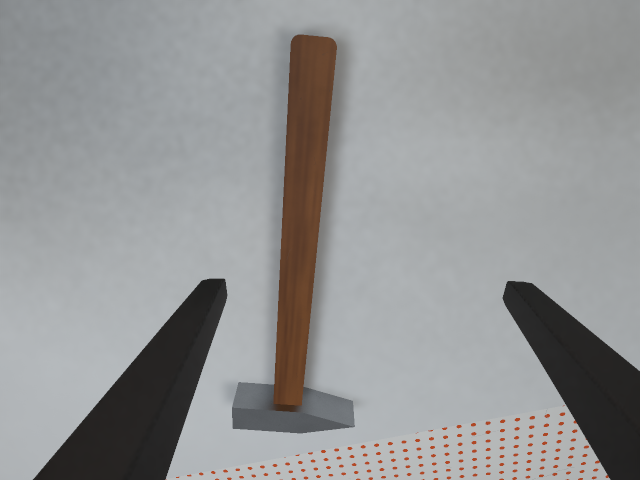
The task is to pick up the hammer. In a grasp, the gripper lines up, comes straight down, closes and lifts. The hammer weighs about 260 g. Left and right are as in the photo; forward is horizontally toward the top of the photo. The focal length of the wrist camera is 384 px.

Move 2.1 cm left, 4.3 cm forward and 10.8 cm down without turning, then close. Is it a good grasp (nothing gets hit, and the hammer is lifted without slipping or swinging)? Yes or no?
No

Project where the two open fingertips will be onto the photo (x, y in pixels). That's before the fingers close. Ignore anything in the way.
(224, 64) and (377, 64)

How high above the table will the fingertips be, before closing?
0.6 cm

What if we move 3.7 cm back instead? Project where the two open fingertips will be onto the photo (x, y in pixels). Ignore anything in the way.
(241, 394) and (475, 397)

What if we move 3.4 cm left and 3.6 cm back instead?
(120, 389) and (354, 392)

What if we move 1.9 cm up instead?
(205, 341) and (543, 345)

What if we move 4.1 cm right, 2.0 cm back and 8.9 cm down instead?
(362, 213) and (505, 214)

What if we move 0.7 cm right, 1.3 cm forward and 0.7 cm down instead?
(255, 225) and (534, 227)

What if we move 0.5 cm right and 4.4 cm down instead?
(270, 214) and (466, 215)
